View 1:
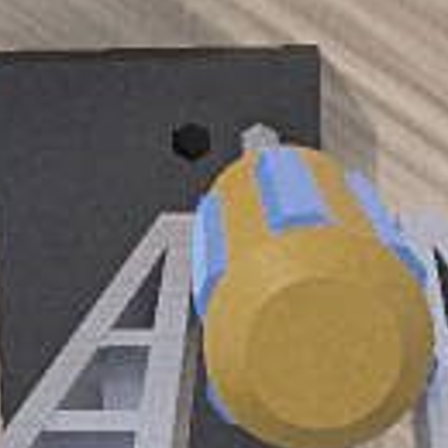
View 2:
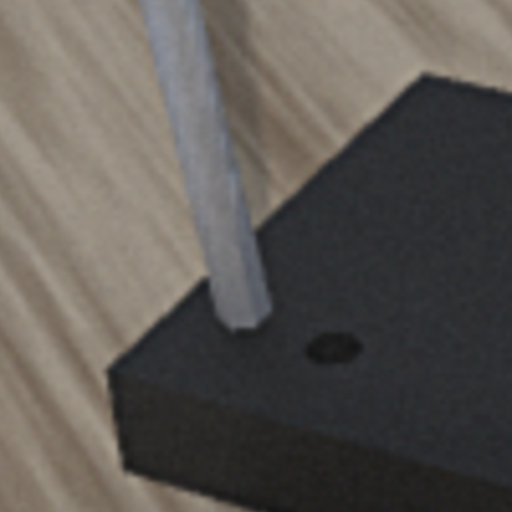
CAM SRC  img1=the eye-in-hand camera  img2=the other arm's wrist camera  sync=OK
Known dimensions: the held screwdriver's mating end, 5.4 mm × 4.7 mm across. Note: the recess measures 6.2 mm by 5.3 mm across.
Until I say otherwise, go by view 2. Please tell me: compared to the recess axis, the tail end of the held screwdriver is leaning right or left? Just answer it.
Left

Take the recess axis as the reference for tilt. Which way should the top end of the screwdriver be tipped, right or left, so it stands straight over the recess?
It should be tipped right.

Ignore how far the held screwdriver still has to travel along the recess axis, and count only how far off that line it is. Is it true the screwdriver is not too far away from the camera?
No

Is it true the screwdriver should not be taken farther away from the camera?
Yes

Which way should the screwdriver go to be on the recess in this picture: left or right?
right
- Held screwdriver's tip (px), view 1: [259, 141]
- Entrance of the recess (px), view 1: [191, 142]
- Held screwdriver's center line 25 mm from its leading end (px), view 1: [268, 170]
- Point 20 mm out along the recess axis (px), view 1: [181, 173]
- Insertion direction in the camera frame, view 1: [0.00, -0.21, 0.98]
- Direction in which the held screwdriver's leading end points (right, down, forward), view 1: [-0.06, -0.15, 0.99]
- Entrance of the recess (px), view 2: [332, 348]
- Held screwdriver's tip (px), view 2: [245, 316]
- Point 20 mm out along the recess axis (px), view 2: [312, 172]
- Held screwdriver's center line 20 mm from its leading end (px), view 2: [204, 145]
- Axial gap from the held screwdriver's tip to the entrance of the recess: 0.12 cm
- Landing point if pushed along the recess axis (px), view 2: [247, 327]
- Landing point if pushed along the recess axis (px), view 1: [259, 139]

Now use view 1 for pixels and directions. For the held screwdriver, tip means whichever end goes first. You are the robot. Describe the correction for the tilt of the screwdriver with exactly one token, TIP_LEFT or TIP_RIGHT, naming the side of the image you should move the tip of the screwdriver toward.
TIP_RIGHT

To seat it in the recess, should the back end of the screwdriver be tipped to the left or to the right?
left
